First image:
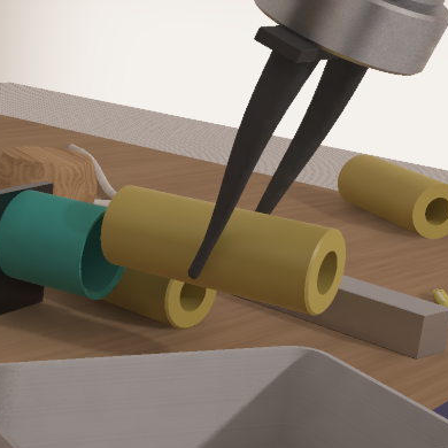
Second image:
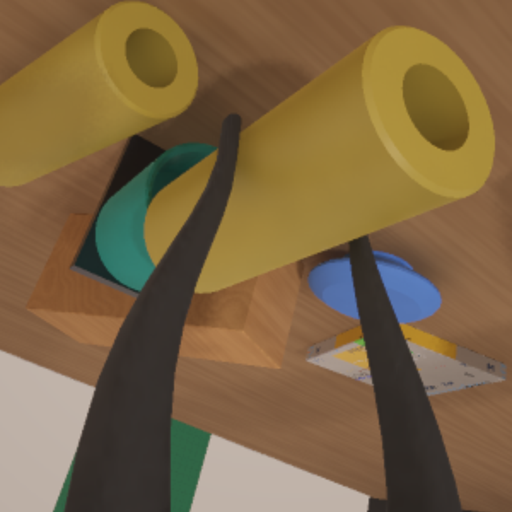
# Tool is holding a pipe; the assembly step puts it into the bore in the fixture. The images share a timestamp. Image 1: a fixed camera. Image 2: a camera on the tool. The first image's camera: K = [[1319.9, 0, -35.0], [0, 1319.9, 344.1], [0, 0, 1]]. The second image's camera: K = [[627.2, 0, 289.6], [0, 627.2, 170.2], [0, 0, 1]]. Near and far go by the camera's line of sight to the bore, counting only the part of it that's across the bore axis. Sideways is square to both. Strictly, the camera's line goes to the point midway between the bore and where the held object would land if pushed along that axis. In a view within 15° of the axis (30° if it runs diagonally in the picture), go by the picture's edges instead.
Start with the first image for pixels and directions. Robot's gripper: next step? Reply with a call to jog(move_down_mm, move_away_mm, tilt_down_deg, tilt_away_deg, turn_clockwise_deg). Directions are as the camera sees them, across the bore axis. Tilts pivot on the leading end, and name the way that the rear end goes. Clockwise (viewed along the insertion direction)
jog(16.1, 3.3, 0, 0, 0)
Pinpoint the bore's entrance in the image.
[105, 254]
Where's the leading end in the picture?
[123, 225]
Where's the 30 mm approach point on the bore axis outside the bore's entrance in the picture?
[157, 267]
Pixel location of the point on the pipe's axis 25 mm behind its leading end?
[167, 235]
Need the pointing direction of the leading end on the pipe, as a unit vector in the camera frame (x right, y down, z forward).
[-0.78, -0.25, 0.58]
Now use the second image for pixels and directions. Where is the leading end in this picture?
[199, 234]
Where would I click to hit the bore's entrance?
[205, 202]
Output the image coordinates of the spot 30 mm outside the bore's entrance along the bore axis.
[248, 174]
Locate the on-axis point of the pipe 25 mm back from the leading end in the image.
[237, 214]
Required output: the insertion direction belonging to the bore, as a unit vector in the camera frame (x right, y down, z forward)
[-0.57, 0.33, 0.75]
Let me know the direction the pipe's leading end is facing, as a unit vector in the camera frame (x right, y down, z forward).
[-0.58, 0.33, 0.75]
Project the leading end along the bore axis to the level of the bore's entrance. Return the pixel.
[189, 240]
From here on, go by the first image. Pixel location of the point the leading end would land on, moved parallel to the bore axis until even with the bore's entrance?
[110, 222]
